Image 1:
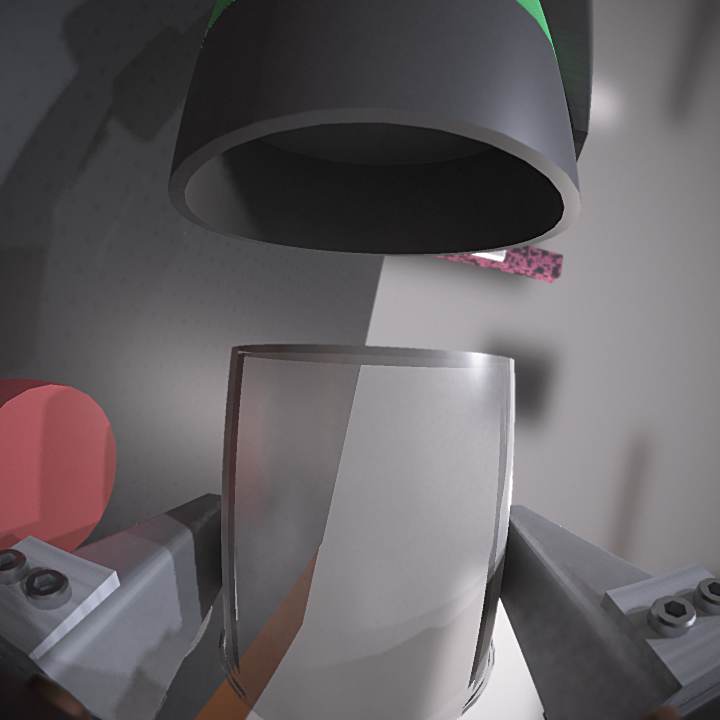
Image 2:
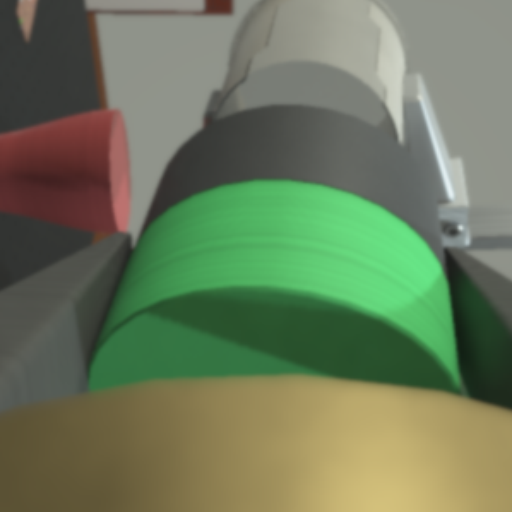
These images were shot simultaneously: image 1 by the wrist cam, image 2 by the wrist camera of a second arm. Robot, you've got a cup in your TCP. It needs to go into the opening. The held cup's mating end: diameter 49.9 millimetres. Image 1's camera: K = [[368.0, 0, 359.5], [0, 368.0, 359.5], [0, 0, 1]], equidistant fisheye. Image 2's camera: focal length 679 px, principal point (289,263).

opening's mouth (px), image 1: (373,218)
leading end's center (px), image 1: (372,356)
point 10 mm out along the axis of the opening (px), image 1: (371,275)
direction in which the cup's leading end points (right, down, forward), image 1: [0.05, -1.00, 0.04]
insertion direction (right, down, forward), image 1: [0.04, -1.00, -0.09]
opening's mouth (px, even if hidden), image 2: (295,230)
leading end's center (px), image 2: (302,155)
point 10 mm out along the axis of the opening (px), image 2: (298,204)
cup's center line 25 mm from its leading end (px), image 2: (309,116)
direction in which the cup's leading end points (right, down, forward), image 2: [-0.10, 0.58, -0.81]
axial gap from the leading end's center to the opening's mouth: 24.0 mm
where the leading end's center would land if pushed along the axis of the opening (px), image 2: (295,213)
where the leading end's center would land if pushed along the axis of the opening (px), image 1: (377,226)

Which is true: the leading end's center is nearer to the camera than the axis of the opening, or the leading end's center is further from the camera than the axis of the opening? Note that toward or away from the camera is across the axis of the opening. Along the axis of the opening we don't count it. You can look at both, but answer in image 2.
nearer

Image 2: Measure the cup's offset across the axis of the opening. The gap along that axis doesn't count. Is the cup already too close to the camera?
Yes

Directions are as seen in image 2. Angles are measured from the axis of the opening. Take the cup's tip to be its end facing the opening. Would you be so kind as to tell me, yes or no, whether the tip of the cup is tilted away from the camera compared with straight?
No

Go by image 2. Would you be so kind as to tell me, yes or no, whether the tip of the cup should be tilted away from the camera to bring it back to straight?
Yes

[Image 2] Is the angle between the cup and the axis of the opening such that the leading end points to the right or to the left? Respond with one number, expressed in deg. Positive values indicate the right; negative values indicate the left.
-1

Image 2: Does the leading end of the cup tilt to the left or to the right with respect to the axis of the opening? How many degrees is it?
1° left

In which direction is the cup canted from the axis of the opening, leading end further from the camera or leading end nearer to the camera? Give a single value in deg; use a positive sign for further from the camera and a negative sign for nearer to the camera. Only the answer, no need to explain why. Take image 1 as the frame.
7

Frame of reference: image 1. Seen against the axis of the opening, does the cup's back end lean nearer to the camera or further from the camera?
nearer
